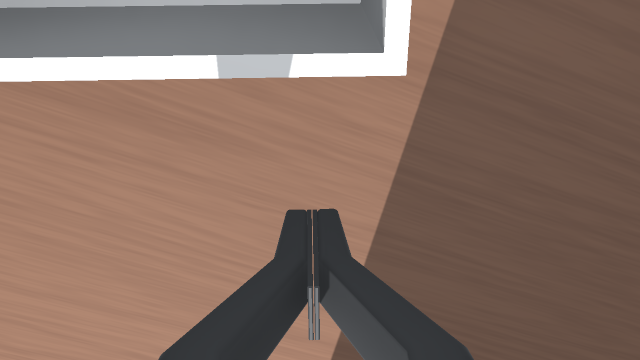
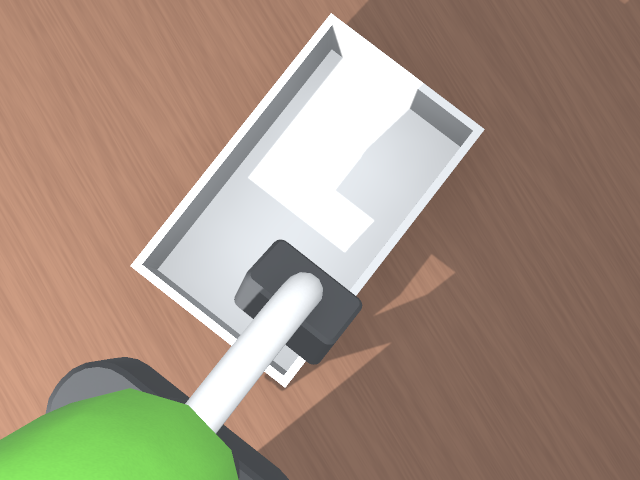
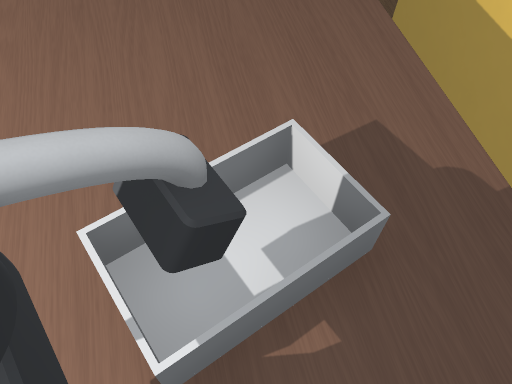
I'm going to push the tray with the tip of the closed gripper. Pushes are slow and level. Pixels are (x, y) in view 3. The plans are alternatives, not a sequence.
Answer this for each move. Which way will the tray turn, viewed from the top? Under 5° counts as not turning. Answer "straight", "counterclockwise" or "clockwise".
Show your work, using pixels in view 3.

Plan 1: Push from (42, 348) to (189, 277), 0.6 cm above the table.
Center of mass: (237, 246)
The line of the push goes through the center of mass.
That leaves almost no lever to turn it.
Answer: straight

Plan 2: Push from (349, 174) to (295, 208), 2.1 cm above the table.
Center of mass: (237, 246)
The line of the push goes through the center of mass.
That leaves almost no lever to turn it.
Answer: straight

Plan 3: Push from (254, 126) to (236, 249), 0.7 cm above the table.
Center of mass: (237, 246)
Looking along the push, its line passes 0.1 cm right of the center of mass.
The fingertip meets that side 42° from head-on, so it slides along it, and the force ends up left of the center of mass.
That turns it clockwise.
Answer: clockwise

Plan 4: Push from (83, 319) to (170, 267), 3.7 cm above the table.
Center of mass: (237, 246)
Looking along the push, its line passes 0.1 cm left of the center of mass.
That leaves almost no lever to turn it.
Answer: straight

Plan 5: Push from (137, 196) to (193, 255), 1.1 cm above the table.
Center of mass: (237, 246)
Looking along the push, its line passes 2.3 cm right of the center of mass.
Pushing on the right turns it counterclockwise.
Answer: counterclockwise
